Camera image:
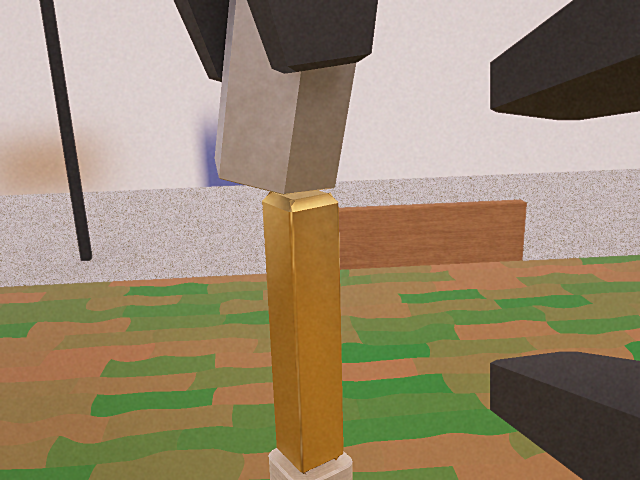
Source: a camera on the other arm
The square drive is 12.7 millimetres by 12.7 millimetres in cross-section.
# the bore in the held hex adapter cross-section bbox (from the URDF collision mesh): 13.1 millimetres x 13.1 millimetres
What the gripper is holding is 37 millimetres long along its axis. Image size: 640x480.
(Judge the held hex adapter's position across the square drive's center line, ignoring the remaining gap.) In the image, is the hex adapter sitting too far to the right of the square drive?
No
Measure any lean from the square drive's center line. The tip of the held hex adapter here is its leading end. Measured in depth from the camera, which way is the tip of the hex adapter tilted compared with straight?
Away from the camera
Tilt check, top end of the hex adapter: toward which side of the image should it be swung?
Left
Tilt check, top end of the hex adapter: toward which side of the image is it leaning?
Right
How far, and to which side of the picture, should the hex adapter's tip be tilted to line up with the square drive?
10° to the right
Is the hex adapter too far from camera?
Yes
